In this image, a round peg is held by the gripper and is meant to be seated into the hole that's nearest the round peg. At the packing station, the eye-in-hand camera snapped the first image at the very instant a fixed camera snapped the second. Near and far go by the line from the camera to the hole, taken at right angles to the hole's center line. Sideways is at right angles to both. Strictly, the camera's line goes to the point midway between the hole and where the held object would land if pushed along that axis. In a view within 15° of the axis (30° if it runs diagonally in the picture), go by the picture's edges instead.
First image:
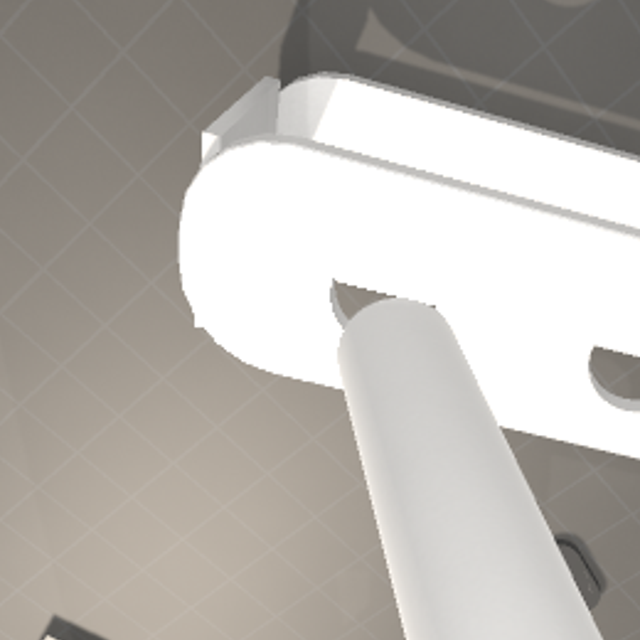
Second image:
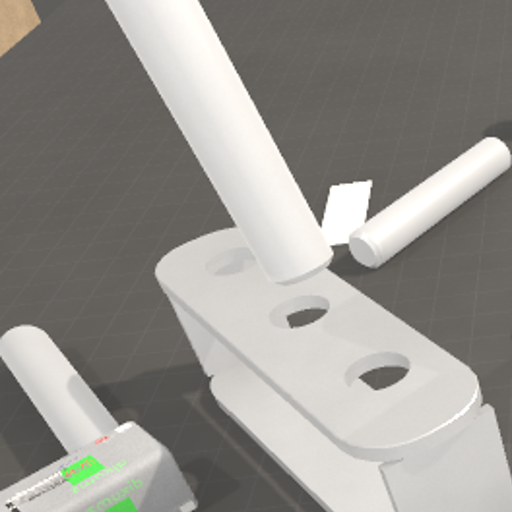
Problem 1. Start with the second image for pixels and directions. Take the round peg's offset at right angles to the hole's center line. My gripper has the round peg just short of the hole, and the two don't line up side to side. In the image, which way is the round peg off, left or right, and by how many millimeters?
Left, 9.3 mm

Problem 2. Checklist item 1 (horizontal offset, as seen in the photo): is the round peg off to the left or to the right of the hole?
Left

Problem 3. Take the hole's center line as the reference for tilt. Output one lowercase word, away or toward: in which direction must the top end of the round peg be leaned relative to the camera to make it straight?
toward

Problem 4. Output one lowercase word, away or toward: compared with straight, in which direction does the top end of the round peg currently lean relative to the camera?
away

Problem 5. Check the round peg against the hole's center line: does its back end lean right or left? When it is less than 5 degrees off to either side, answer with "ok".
Left

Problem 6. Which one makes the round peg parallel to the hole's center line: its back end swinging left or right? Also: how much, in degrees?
9 degrees right

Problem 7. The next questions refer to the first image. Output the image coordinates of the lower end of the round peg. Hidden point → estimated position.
(396, 351)

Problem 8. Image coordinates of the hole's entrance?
(382, 302)

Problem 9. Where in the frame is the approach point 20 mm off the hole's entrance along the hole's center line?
(365, 348)

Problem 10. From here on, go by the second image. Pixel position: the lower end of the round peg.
(305, 273)

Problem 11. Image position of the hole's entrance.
(377, 371)

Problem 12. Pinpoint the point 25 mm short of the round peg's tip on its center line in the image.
(256, 185)

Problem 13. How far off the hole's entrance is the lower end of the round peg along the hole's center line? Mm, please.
34.2 mm

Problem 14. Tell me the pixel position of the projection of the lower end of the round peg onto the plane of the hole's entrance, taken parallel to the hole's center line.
(343, 375)

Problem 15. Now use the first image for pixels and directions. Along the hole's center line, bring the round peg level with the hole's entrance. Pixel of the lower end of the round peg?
(422, 270)

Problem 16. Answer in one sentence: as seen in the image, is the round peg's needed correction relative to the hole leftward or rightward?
Its needed correction is leftward.

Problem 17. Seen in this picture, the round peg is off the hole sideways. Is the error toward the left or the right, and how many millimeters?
Toward the right, 4.7 mm
